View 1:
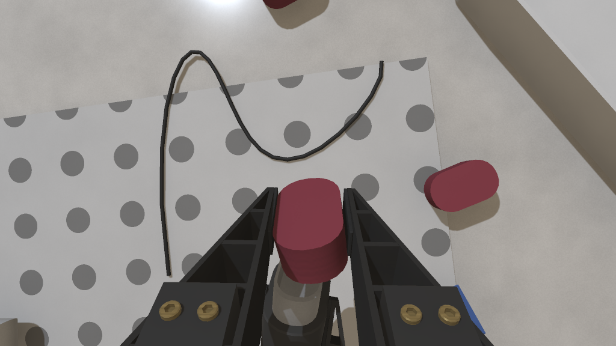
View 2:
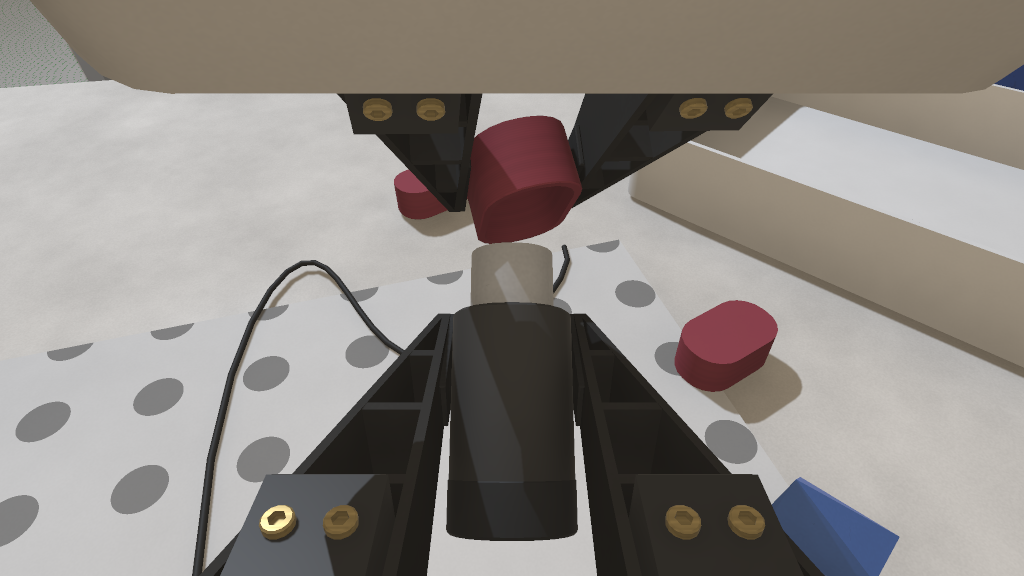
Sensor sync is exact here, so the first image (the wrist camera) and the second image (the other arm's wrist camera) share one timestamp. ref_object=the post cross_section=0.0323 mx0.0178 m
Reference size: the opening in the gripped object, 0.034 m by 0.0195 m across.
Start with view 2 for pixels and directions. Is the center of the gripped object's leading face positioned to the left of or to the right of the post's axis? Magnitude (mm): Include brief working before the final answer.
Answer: Leading end at (527, 216), post at (512, 266)
Gap along the axis ≈ 12.9 mm
Pushed straight on, it lands at (527, 267)
Its miss has a component of 15.6 px to the right
Scale that way ≈ 4.28 px/mm
Offset = 15.6 / 4.28 = 3.6 mm
So: Right, 3.6 mm
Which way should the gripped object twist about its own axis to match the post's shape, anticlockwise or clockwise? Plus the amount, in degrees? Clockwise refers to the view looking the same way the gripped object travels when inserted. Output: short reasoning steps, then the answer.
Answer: Across its leading end, its midline runs from (480, 226) to (572, 207)
Matched to the post, that would run from (480, 228) to (573, 205)
So it's rolled about 8° anticlockwise
So: Clockwise, 8°
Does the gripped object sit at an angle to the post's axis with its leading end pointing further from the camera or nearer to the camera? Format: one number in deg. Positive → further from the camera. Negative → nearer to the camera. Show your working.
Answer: Leading end at (527, 216)
10 mm back along its center line: (516, 179)
If it were straight, that would be at (526, 179)
The difference has a component of 1.3 px nearer to the camera
At about 1.86 px/mm, that's 1.3 / 1.86 = 0.7 mm
Its rear end leans asin(0.7 / 10) = 4° that way, so its leading end points further from the camera
So: 4
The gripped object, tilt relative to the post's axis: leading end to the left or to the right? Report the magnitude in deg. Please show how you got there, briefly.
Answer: Leading end at (527, 216)
10 mm back along its center line: (516, 179)
If it were straight, that would be at (526, 179)
The difference has a component of 10.1 px to the left
At about 4.09 px/mm, that's 10.1 / 4.09 = 2.5 mm
Its rear end leans asin(2.5 / 10) = 14° that way, so its leading end points to the right
So: Right, 14°
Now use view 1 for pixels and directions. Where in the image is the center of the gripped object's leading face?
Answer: (314, 242)
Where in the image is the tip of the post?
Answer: (301, 267)
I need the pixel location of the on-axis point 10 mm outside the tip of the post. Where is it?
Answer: (303, 248)
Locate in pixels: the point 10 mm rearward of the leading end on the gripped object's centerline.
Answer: (310, 222)
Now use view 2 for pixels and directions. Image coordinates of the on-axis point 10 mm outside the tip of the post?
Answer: (512, 226)
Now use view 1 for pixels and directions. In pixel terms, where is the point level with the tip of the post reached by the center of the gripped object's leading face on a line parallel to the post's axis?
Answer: (311, 267)
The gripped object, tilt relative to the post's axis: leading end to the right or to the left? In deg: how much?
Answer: Right, 14°
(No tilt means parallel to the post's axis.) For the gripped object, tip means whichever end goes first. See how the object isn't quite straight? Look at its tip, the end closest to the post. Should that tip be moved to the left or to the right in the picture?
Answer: Left
